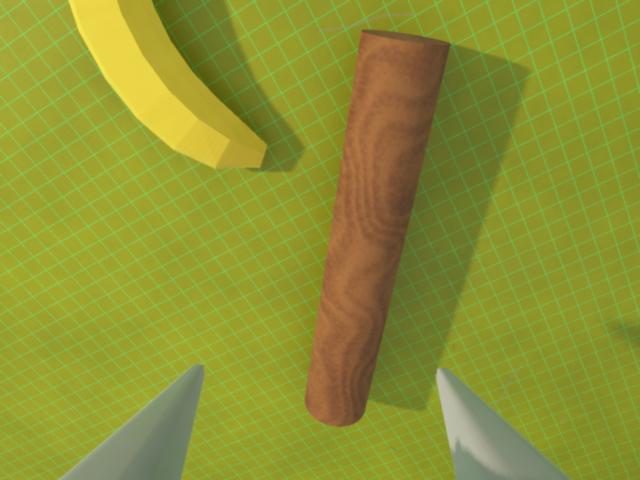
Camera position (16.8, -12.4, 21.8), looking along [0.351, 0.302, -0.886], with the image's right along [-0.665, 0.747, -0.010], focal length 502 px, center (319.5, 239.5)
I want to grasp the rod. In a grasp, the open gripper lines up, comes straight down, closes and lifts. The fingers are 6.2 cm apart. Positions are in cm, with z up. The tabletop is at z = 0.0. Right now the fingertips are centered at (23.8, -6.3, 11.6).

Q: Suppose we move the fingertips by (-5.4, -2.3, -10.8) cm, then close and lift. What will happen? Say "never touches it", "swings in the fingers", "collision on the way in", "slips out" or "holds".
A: holds

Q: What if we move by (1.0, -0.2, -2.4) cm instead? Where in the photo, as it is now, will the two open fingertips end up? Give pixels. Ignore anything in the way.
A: (196, 333) and (393, 336)

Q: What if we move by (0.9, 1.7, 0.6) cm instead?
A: (229, 436) and (457, 439)
